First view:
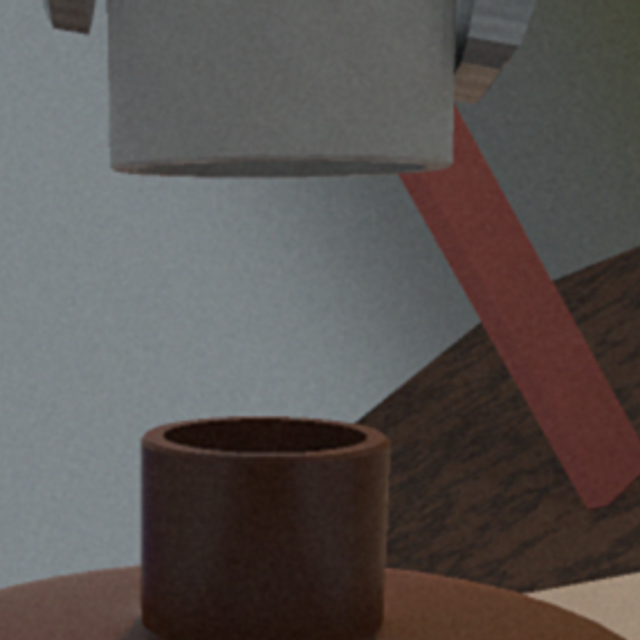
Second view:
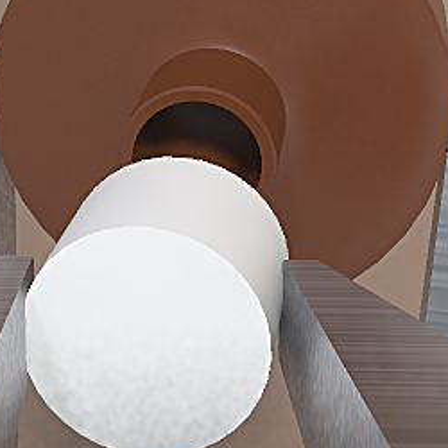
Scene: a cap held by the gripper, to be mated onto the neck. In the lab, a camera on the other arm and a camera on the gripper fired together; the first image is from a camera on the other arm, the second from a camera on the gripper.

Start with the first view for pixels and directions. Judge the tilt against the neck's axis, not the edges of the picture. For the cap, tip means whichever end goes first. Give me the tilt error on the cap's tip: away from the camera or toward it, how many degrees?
Toward the camera, 4°

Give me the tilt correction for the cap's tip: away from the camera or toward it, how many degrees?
Away from the camera, 4°

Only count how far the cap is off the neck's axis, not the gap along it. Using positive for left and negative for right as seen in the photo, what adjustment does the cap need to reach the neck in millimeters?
+0.9 mm

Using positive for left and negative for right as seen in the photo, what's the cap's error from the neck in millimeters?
-0.9 mm

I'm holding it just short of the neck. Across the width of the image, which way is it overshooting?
To the right.

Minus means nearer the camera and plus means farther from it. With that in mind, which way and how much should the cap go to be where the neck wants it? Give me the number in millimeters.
+4.0 mm
